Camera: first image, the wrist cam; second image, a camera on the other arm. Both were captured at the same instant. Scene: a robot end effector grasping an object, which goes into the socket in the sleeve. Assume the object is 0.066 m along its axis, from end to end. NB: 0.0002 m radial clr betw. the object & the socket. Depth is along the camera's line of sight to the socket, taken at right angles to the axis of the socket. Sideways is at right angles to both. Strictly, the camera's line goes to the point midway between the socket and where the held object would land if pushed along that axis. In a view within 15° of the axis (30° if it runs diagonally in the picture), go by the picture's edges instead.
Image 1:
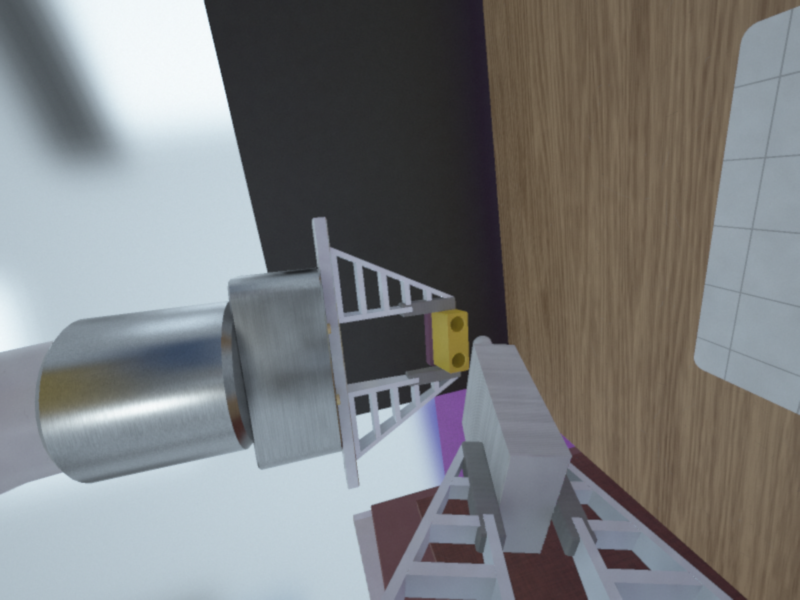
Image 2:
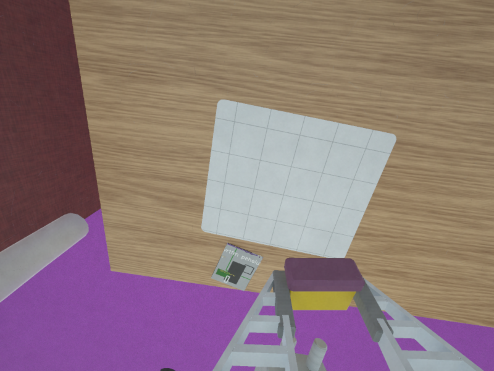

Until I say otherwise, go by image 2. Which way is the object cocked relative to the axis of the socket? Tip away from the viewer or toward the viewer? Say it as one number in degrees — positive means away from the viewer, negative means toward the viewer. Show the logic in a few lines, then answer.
Tip at (305, 340)
10 mm back along its center line: (299, 355)
If it were straight, that would be at (302, 348)
The difference has a component of 9.2 px toward the viewer
At about 1.86 px/mm, that's 9.2 / 1.86 = 4.9 mm
Its tail end leans asin(4.9 / 10) = 29° that way, so its tip points away from the viewer
So: +29
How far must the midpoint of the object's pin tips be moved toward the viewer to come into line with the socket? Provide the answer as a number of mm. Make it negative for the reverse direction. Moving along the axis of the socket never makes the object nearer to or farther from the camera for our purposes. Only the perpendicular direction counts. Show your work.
Image 2: tip at (305, 340), socket at (313, 298)
Image 1: tip at (478, 362), socket at (458, 342)
Let g be the gap along the axis, d the offset away from image 2's camera, and s the offset to the right in image 2
s ≈ 3.2 mm
In image 2 it looks 21.3 mm out along the axis: 0.56 g - 0.83 d + 0.02 s = 21.3
In image 1 it looks 10.8 mm out along the axis: 0.57 g + 0.41 d - 0.71 s = 10.8
Solving: g = 27.8 mm, d = -6.8 mm
So: -6.8
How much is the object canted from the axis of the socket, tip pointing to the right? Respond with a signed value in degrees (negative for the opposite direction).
+1
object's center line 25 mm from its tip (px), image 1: (491, 401)
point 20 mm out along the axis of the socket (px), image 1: (482, 352)
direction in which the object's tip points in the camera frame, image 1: [0.01, -0.42, 0.91]
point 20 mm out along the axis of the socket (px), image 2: (307, 318)
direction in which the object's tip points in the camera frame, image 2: [0.30, -0.94, -0.13]
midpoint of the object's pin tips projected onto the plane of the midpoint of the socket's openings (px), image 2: (316, 313)
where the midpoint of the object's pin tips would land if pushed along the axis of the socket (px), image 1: (445, 347)
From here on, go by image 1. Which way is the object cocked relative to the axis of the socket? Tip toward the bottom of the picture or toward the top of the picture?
up
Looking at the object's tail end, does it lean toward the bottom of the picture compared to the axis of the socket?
yes
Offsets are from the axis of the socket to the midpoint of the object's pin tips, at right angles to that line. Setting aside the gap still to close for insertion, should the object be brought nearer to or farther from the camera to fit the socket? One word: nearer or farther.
farther
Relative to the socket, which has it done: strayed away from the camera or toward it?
toward
